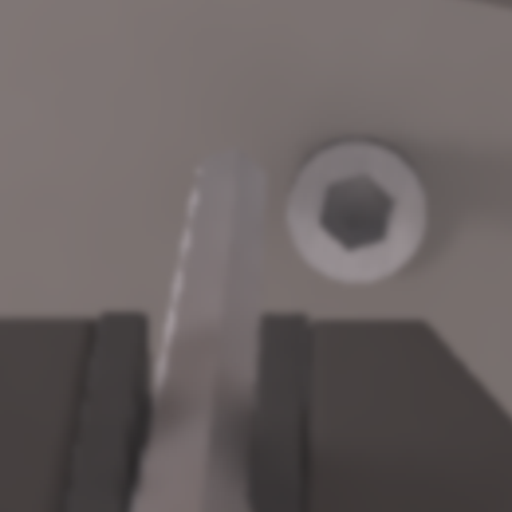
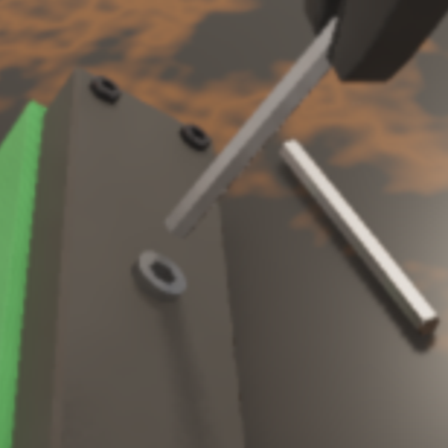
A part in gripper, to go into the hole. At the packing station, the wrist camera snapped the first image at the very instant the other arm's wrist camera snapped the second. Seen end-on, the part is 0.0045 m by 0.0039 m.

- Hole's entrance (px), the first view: (356, 212)
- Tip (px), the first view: (229, 183)
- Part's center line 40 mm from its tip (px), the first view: (200, 425)
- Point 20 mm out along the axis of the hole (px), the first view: (349, 306)
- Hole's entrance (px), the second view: (162, 272)
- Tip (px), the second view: (175, 228)
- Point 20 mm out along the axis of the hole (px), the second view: (239, 178)
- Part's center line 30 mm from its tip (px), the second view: (292, 90)
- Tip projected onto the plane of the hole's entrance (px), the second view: (165, 242)
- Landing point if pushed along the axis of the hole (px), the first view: (233, 171)

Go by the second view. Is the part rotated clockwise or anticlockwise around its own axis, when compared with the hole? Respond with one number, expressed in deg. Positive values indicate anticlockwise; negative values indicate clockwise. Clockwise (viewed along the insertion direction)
-2.1

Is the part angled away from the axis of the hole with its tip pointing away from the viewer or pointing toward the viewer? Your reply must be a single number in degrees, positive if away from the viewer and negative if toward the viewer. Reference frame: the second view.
3.0

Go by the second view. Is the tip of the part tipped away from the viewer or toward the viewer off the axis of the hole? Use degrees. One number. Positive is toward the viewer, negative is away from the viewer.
-3.0

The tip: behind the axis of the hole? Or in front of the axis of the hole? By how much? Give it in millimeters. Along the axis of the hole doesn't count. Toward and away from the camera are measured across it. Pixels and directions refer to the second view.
Behind, 7.4 mm

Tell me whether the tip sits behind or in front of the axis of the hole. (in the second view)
Behind

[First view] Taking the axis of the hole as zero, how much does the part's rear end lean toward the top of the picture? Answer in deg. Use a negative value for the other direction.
-0.9

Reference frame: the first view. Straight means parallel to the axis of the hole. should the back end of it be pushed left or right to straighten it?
left

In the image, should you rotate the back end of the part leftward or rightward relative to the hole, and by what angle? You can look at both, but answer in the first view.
Leftward, 3.0°
